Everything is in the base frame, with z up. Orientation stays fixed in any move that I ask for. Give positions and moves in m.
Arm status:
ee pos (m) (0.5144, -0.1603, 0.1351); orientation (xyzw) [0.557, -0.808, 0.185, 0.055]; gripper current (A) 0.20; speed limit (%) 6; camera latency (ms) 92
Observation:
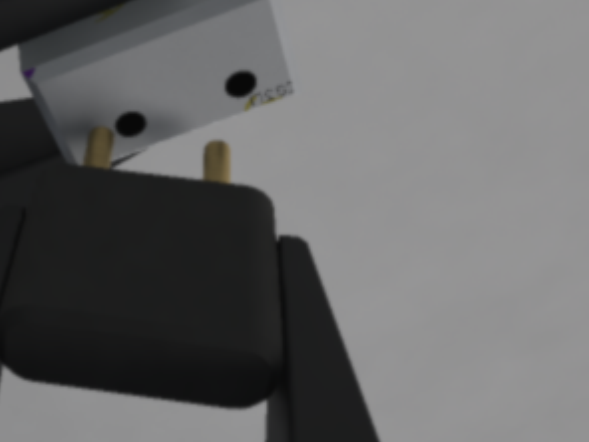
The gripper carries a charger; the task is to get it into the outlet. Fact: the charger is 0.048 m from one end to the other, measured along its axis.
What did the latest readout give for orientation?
[0.557, -0.808, 0.185, 0.055]
